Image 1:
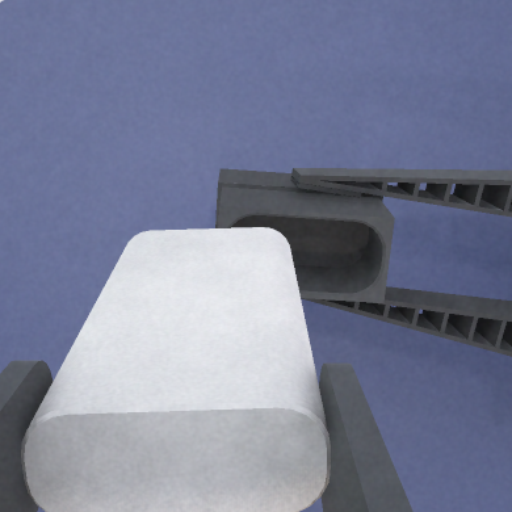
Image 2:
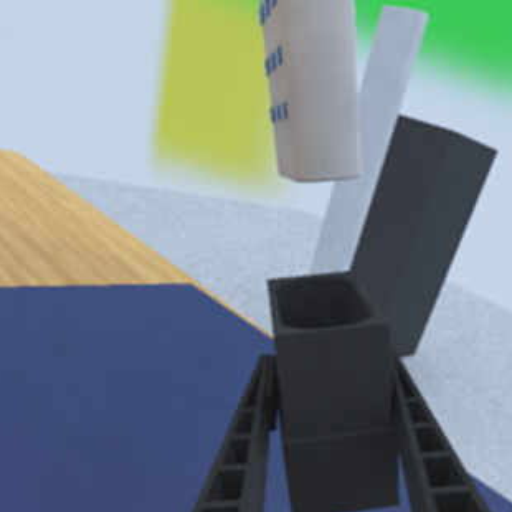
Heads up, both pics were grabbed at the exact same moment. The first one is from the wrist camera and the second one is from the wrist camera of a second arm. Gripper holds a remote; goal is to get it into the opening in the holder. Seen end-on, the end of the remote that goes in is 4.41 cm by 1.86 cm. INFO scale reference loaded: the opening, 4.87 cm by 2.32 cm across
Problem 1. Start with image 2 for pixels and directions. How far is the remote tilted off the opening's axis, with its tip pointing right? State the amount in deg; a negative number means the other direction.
0

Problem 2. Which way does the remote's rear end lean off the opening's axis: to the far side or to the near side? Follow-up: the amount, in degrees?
0 degrees

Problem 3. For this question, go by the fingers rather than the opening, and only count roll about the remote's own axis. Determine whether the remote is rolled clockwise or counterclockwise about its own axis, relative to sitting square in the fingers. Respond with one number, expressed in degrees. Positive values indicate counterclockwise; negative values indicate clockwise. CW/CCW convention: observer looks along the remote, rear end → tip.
3

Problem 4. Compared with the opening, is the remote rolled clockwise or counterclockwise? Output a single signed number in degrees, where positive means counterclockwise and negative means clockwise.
6

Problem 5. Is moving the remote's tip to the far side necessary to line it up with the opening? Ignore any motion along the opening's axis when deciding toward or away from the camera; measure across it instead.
No

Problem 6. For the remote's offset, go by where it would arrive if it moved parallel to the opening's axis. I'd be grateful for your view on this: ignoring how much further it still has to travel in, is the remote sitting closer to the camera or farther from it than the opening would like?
farther

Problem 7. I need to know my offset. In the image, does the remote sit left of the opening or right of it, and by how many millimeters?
Right of it, 2.2 mm
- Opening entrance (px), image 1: (303, 255)
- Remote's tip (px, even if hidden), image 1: (208, 262)
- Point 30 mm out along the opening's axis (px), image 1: (311, 288)
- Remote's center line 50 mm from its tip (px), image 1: (196, 336)
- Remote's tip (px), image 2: (316, 176)
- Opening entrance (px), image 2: (318, 297)
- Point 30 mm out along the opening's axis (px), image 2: (308, 180)
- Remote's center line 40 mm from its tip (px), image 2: (303, 10)
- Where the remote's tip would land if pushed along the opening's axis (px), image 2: (323, 272)
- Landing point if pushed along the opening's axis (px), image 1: (212, 233)
